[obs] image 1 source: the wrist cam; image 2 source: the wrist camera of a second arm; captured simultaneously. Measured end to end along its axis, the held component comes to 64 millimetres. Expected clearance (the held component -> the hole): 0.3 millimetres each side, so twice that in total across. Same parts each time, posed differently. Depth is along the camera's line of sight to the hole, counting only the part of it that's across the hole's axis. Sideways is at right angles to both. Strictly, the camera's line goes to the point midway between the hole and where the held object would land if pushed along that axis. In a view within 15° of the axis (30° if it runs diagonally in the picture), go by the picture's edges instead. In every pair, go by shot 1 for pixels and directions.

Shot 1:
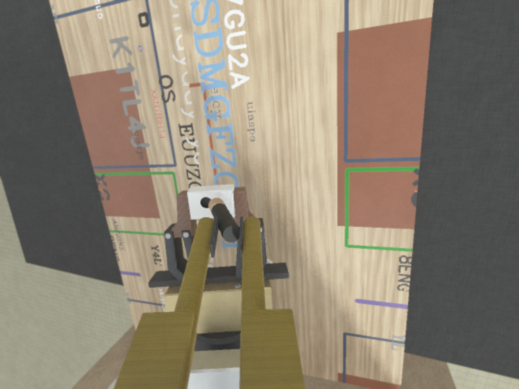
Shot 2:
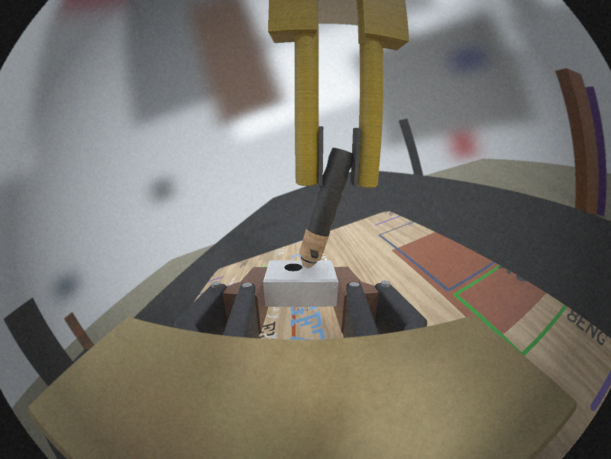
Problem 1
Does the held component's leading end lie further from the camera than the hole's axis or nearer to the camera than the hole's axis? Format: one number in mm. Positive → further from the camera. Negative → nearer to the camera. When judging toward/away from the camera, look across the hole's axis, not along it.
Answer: -3.2
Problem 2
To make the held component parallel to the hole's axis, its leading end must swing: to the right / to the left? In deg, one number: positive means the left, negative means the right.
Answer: -15
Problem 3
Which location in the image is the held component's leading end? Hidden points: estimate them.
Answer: (214, 202)
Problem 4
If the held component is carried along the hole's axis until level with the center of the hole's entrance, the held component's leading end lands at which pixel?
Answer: (215, 202)

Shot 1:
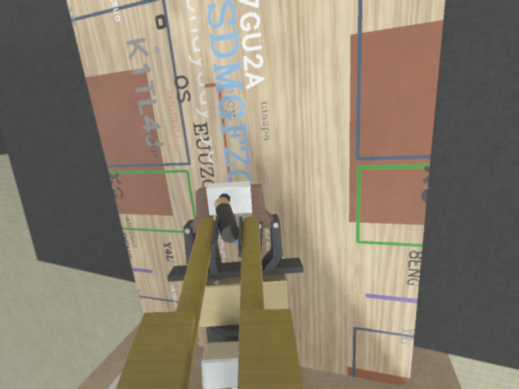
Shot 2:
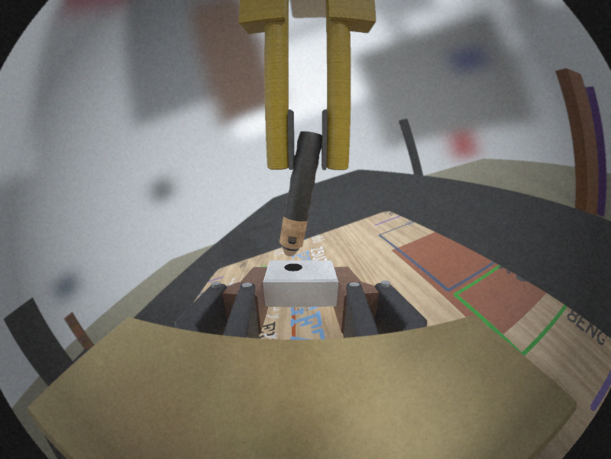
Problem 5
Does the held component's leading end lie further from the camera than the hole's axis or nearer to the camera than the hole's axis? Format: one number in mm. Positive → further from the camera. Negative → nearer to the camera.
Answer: 0.7
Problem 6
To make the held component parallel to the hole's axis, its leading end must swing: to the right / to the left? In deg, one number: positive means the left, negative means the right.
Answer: -10
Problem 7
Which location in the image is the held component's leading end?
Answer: (221, 201)
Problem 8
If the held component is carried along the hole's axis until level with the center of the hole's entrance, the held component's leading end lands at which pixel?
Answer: (222, 198)

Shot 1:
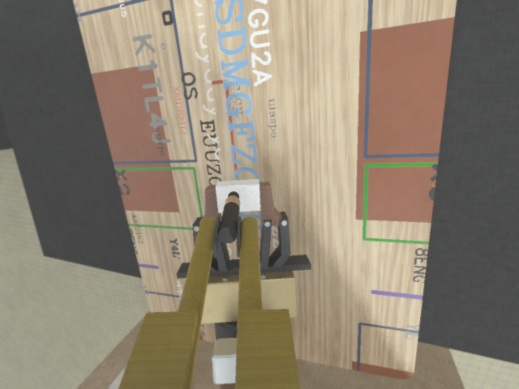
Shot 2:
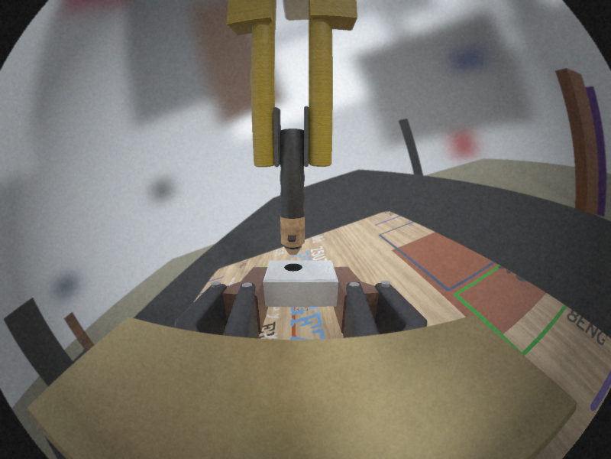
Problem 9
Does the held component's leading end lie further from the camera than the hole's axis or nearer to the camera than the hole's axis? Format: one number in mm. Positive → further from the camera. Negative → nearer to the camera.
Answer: 0.0
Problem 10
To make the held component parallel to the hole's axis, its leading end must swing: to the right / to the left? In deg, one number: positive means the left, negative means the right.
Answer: 0
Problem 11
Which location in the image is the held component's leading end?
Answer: (233, 200)
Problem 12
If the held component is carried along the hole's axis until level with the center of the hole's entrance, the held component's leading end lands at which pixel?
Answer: (233, 196)
